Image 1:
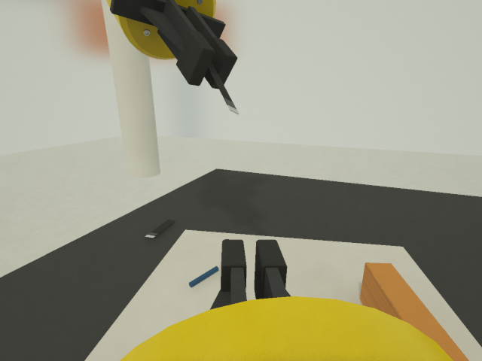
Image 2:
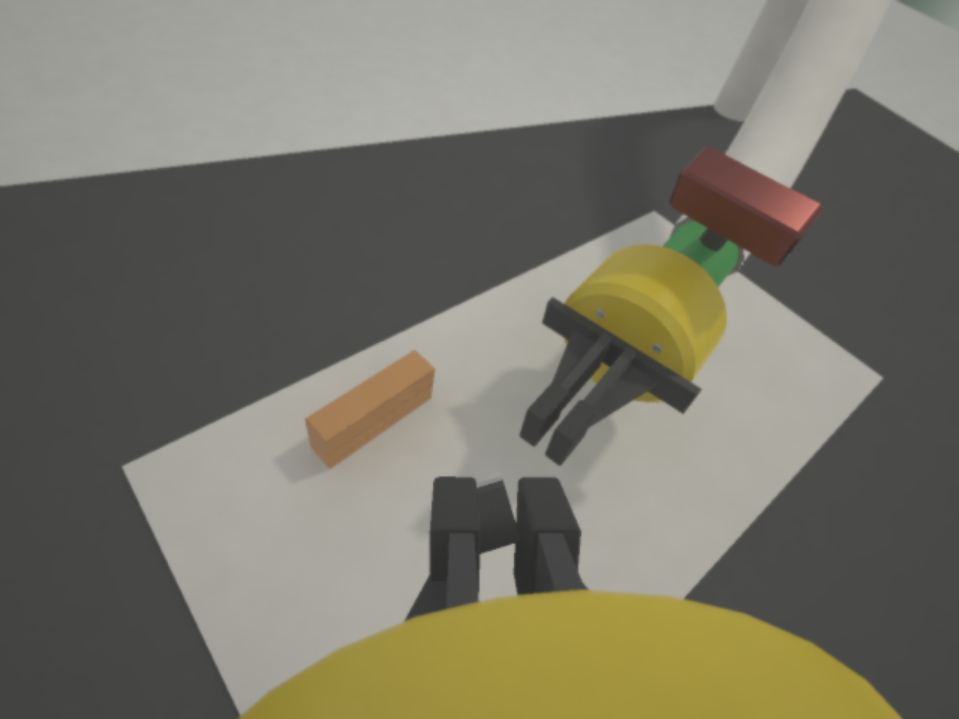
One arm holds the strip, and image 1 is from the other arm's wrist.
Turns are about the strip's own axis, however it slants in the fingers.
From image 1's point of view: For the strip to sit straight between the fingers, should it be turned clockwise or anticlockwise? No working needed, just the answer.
anticlockwise

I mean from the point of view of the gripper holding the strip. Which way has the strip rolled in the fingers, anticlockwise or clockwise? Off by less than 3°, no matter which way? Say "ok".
anticlockwise

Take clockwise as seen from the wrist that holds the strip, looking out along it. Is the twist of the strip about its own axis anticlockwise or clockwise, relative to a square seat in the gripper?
anticlockwise

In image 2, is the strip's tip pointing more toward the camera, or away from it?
away
